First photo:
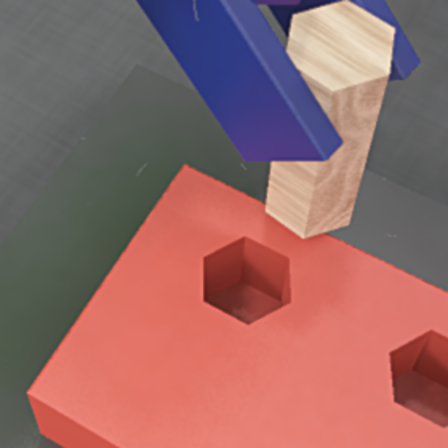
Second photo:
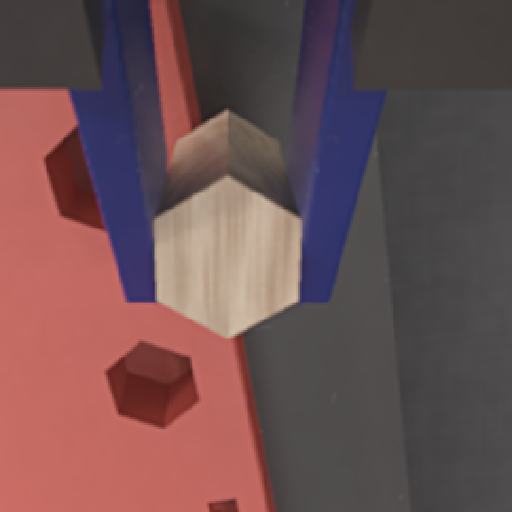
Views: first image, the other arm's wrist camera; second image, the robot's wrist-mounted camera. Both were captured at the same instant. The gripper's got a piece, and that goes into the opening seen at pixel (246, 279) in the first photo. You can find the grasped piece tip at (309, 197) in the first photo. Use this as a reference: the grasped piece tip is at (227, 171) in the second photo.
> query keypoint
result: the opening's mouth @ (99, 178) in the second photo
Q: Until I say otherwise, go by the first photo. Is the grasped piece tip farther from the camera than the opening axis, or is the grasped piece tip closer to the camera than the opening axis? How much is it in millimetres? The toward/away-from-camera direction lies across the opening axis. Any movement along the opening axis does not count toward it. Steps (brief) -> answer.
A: The first photo: tip at (309, 197), opening at (246, 279)
The second photo: tip at (227, 171), opening at (99, 178)
Let g be the gap along the axis, d the offset away from the first photo's camera, and s the offset to the right in the first photo
s ≈ 9.6 mm
In the first photo it looks 17.8 mm out along the axis: 0.45 g + 0.89 d - 0.05 s = 17.8
In the second photo it looks -12.7 mm out along the axis: 0.25 g - 0.88 d + 0.41 s = -12.7
Solving: g = 2.1 mm, d = 19.5 mm
Answer: 19.5 mm farther

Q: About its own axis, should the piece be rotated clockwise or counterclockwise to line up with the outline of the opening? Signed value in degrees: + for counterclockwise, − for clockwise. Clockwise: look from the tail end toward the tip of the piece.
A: 11
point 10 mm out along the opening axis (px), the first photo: (249, 255)
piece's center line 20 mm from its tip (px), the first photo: (320, 142)
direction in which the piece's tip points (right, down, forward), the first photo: [0.06, 0.51, 0.86]
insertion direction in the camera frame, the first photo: [0.06, 0.51, 0.86]
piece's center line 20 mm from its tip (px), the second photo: (227, 201)
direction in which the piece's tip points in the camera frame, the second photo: [0.00, -0.51, 0.86]
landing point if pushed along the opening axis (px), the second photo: (227, 169)
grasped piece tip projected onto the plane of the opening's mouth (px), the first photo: (308, 202)

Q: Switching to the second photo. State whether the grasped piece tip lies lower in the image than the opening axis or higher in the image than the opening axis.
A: higher
